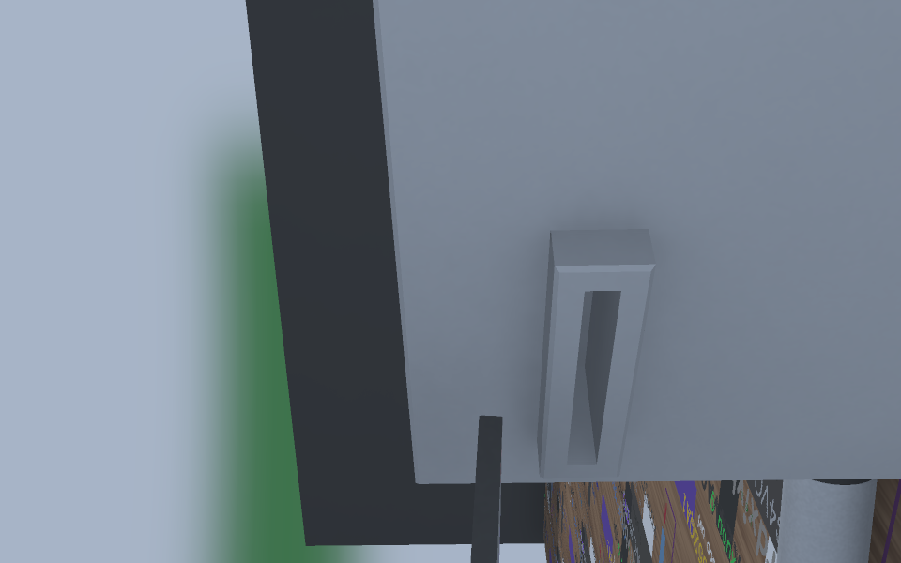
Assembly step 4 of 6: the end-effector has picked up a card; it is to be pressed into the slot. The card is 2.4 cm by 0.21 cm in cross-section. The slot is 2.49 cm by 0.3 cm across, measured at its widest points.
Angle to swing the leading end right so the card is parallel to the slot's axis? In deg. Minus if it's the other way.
-4
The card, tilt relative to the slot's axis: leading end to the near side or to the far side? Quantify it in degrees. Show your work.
If it were straight, the card would be seen about 57° from end-on
It's seen about 58° from end-on
Its tail end leans 58 - 57 = 1° to the far side, so its leading end points to the near side
=> Near side, 1 deg
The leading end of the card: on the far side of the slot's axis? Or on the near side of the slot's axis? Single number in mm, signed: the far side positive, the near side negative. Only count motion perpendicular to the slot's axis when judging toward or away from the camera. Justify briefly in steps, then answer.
Leading end at [490, 486], slot at [591, 386]
Gap along the axis ≈ 2.4 mm
Pushed straight in, it lands at [489, 466]
Its miss has a component of 73.3 px to the far side
Scale that way ≈ 6.27 px/mm
Offset = 73.3 / 6.27 = 11.7 mm
=> 11.7
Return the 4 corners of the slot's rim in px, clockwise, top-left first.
[584, 291], [621, 290], [596, 465], [566, 465]
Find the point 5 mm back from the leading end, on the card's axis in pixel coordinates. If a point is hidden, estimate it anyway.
[488, 532]
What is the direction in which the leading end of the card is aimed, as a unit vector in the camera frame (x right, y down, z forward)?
[0.07, -0.72, 0.69]
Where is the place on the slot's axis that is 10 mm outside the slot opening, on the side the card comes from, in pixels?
[603, 480]
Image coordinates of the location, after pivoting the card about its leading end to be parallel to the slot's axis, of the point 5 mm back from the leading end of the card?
[491, 532]
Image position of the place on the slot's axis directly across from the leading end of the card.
[593, 407]
